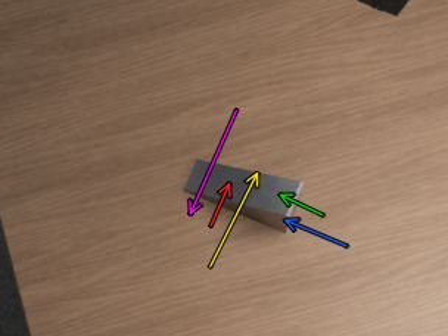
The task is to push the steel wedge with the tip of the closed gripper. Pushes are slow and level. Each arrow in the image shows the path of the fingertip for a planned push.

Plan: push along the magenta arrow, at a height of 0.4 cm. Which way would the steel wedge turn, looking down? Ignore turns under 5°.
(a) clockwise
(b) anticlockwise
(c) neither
b
